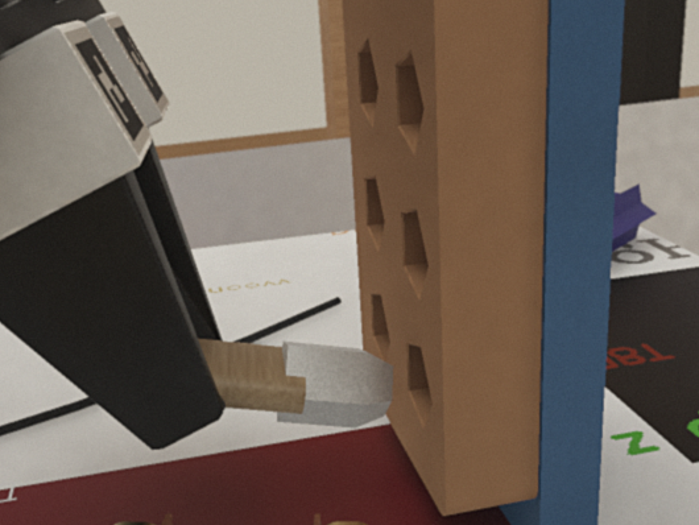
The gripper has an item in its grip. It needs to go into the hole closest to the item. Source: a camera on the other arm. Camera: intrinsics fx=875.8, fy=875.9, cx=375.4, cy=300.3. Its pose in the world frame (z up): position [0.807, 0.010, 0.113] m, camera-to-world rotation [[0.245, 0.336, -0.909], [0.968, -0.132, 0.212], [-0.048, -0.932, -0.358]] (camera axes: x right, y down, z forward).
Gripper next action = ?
Tilt the item's back end 14° down in the image, pivoting on its tip. Then push it straight in.
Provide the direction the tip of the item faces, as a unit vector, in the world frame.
[0.09, 0.97, -0.22]
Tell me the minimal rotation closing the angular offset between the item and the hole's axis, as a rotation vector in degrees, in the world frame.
[13, 0, 5]
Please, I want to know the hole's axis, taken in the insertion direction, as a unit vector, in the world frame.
[0.00, 1.00, 0.00]
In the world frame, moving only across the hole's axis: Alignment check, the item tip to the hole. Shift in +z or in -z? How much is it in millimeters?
0 mm
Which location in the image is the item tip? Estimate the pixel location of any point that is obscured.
[387, 387]
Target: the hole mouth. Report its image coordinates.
[417, 382]
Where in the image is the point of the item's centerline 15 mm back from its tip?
[295, 379]
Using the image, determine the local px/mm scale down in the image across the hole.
6.1
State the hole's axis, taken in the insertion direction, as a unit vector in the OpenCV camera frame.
[0.97, -0.13, 0.21]
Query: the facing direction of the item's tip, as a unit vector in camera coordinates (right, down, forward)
[0.97, 0.11, 0.20]
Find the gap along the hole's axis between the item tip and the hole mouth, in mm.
5
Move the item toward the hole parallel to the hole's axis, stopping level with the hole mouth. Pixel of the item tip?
[417, 382]
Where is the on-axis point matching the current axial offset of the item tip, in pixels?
[387, 387]
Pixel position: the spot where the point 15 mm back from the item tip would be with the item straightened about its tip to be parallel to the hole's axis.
[296, 402]
